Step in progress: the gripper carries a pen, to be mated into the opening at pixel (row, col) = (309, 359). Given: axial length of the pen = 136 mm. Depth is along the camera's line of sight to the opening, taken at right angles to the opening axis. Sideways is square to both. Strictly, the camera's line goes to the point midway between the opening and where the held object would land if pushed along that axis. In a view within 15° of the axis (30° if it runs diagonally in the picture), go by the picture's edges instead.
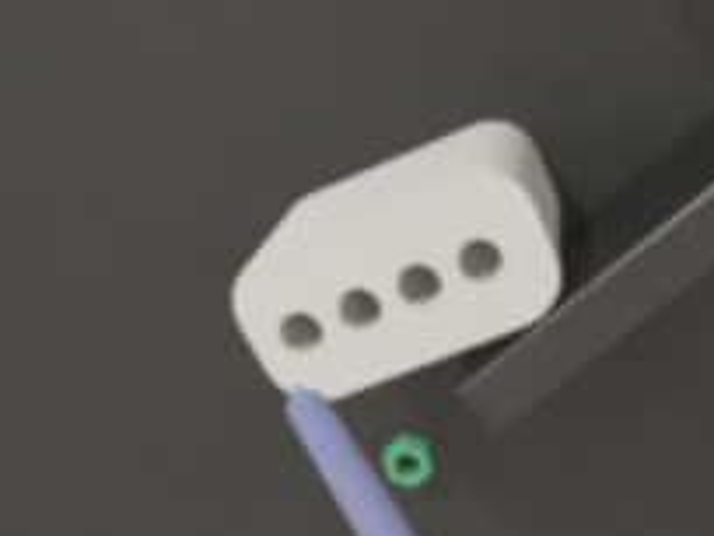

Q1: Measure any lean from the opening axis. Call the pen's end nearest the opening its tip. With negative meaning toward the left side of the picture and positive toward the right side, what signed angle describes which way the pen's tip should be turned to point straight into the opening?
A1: +26°
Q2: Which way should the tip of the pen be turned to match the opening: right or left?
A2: Right
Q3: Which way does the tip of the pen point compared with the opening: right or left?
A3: Left
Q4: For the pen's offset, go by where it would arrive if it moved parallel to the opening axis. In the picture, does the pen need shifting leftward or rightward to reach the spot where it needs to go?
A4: It needs shifting rightward.
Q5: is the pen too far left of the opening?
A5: yes
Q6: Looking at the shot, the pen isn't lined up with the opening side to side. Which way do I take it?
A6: Right
